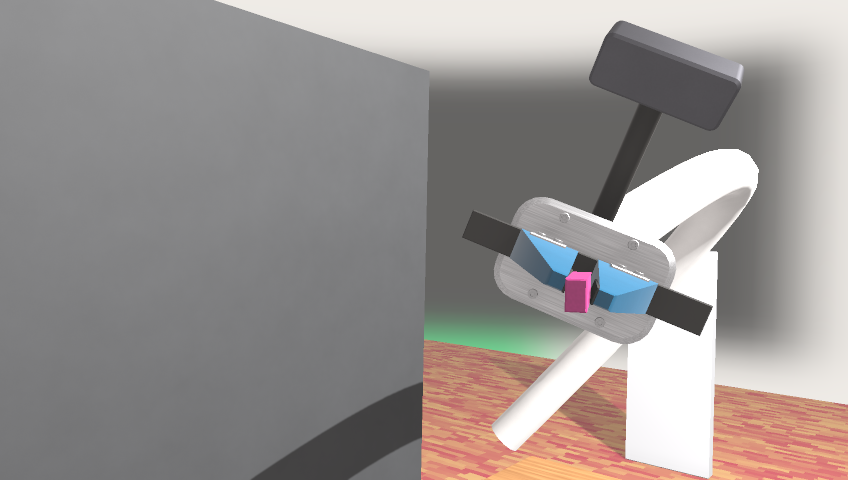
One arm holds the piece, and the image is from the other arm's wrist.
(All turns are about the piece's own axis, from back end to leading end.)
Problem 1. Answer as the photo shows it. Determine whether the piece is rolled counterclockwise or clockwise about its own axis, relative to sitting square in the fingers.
Counterclockwise
